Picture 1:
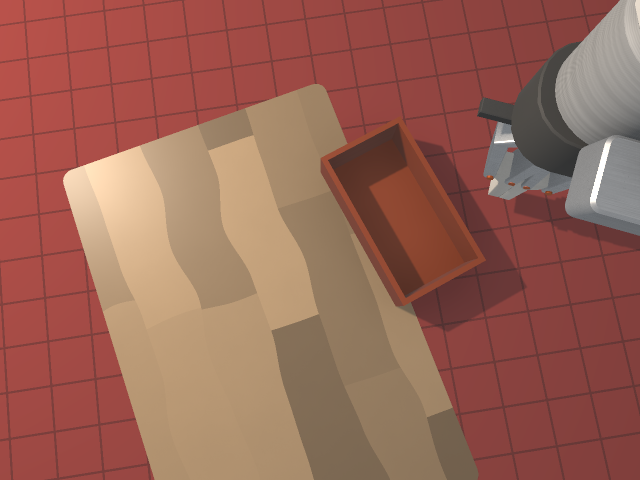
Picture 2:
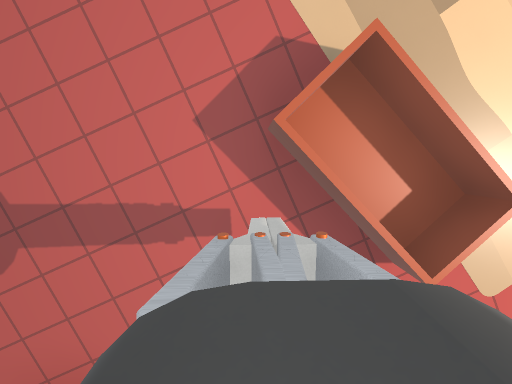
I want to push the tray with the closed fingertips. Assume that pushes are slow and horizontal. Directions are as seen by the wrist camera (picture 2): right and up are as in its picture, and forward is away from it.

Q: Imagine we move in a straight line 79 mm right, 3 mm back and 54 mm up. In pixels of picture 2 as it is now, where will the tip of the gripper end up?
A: [411, 135]

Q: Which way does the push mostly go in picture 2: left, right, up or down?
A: right

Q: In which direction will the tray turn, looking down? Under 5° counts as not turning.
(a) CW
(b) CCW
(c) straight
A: a

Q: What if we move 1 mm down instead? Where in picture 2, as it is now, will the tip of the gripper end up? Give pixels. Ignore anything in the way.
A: [265, 234]

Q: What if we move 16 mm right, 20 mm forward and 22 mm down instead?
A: [289, 261]
